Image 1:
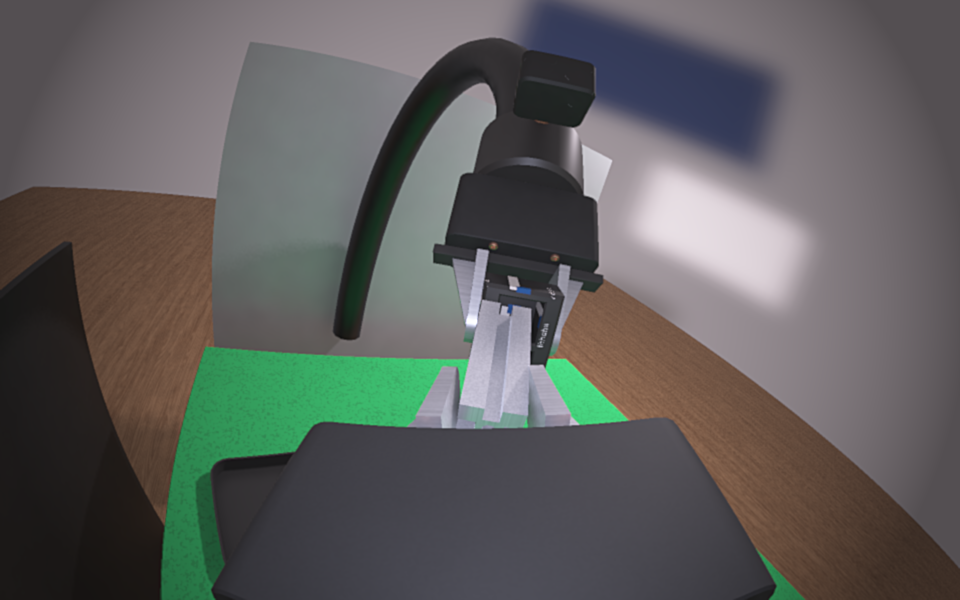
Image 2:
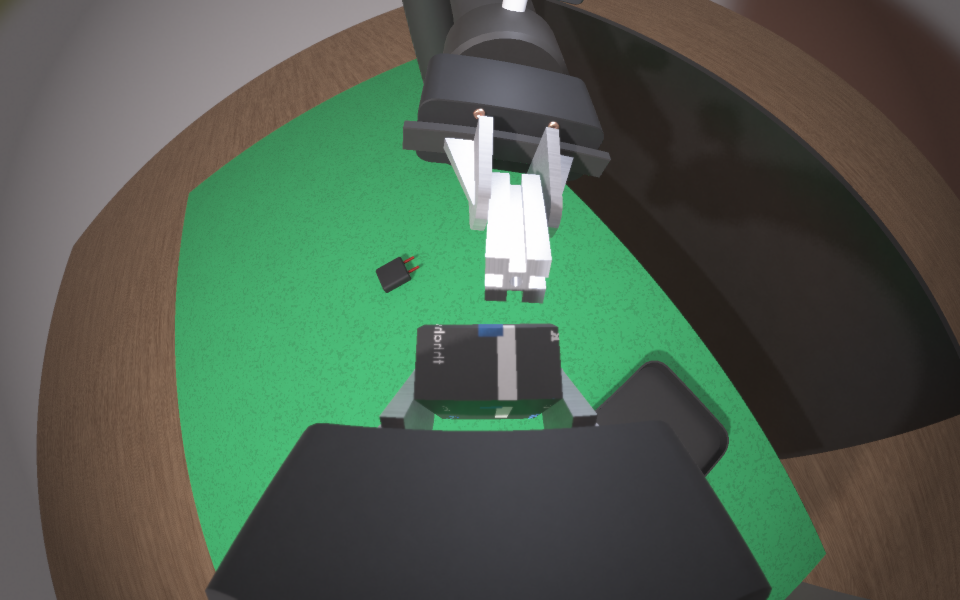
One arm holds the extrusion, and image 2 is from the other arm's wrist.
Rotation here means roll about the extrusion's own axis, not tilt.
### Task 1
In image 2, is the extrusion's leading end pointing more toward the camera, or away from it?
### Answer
Toward
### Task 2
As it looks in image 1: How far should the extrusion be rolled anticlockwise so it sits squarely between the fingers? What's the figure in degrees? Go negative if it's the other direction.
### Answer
9
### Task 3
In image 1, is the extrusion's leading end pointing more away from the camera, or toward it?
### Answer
Away
